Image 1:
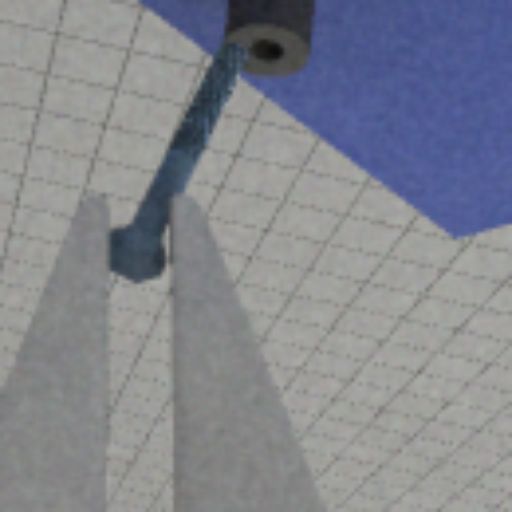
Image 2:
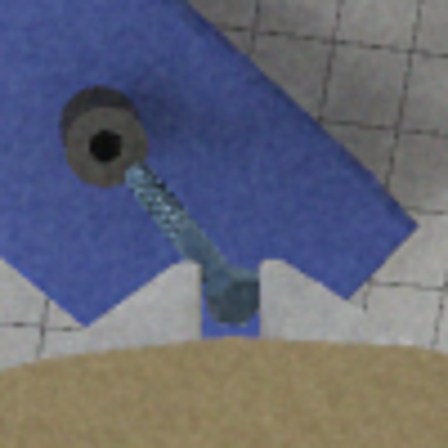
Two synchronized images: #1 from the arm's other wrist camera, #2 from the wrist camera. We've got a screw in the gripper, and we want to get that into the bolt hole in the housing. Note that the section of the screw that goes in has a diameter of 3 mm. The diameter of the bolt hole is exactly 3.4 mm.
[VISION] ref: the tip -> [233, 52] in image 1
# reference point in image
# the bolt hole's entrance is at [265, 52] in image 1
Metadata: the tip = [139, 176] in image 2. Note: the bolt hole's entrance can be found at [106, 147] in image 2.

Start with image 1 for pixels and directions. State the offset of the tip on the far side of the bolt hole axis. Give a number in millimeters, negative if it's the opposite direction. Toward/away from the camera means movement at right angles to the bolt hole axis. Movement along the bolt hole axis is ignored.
-2.5
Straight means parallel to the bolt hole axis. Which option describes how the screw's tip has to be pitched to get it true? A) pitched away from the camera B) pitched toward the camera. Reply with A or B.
B
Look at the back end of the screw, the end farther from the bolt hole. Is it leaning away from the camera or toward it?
Toward it
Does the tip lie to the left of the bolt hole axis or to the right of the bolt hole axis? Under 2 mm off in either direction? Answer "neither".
Left
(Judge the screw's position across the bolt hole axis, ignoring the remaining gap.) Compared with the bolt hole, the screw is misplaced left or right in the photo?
Left
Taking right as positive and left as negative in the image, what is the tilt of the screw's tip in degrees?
13.0°
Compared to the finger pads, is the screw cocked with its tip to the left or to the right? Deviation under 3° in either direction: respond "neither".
Right
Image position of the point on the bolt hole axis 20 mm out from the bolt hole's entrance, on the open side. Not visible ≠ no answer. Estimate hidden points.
[243, 235]
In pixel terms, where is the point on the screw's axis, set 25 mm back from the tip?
[135, 251]
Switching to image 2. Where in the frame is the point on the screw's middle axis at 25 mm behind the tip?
[233, 295]
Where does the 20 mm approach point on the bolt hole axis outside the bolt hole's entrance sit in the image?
[124, 206]
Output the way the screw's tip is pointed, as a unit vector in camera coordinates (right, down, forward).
[-0.38, -0.34, 0.86]
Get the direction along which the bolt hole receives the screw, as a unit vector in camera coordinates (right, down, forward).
[-0.17, -0.21, 0.96]
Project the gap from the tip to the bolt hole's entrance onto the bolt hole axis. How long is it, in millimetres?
2.4 mm
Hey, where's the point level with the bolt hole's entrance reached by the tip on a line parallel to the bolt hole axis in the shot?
[136, 170]
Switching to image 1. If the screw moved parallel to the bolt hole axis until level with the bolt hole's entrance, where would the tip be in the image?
[236, 32]
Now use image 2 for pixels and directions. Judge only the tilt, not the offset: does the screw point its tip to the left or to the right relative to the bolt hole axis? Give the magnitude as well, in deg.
Left, 9.9°
